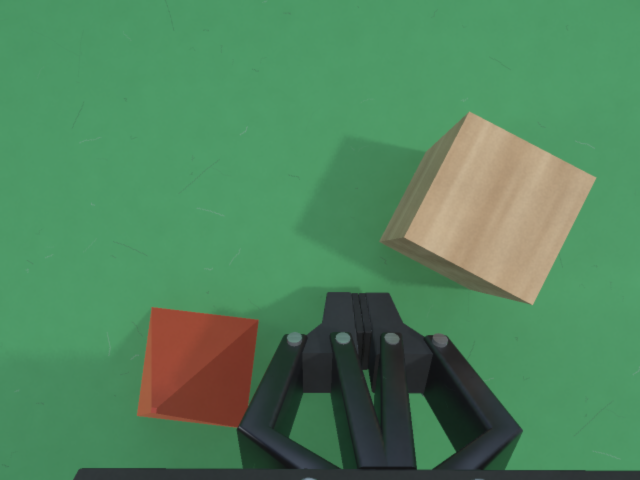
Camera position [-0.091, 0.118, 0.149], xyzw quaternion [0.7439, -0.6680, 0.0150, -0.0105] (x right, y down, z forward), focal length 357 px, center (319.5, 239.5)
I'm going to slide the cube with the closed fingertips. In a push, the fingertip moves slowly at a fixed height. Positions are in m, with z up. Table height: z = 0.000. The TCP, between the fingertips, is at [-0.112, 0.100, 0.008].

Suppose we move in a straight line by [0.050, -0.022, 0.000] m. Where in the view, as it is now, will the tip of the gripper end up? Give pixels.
[424, 191]

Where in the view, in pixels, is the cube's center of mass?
[469, 214]

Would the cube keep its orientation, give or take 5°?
No.
